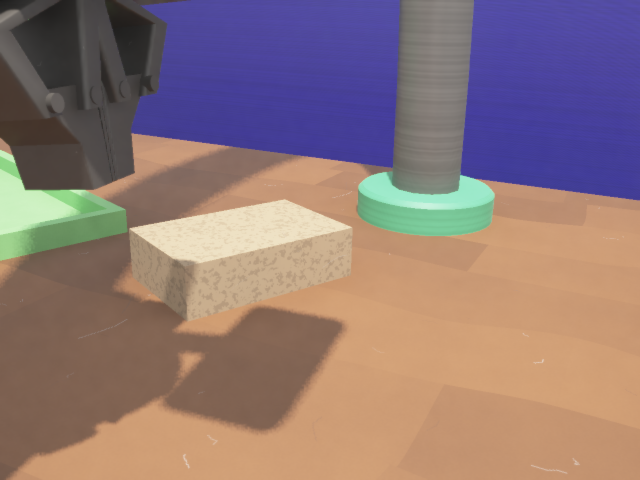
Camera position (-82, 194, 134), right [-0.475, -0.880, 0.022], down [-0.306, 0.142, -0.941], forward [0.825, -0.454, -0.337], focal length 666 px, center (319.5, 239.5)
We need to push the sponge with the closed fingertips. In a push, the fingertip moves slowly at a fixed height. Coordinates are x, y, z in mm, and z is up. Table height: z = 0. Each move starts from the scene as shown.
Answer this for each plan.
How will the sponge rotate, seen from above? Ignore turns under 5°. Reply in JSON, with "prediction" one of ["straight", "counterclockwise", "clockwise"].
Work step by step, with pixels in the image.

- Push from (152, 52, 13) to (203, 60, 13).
Center of mass: (242, 252)
Path: (343, 289) to (278, 254)
Looking along the push, its line passes 13 mm right of the center of mass.
Pushing on the right turns it counterclockwise.
Answer: {"prediction": "counterclockwise"}

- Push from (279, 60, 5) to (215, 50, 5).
Center of mass: (242, 252)
Path: (225, 226) to (286, 258)
Looking along the push, its line passes 26 mm left of the center of mass.
Pushing on the left turns it clockwise.
Answer: {"prediction": "clockwise"}

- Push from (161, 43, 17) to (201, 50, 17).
Center of mass: (242, 252)
Path: (350, 269) to (299, 244)
Looking along the push, its line passes 24 mm right of the center of mass.
Pushing on the right turns it counterclockwise.
Answer: {"prediction": "counterclockwise"}

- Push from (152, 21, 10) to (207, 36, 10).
Center of mass: (242, 252)
Path: (400, 282) to (317, 250)
Looking along the push, its line passes 37 mm right of the center of mass.
Pushing on the right turns it counterclockwise.
Answer: {"prediction": "counterclockwise"}
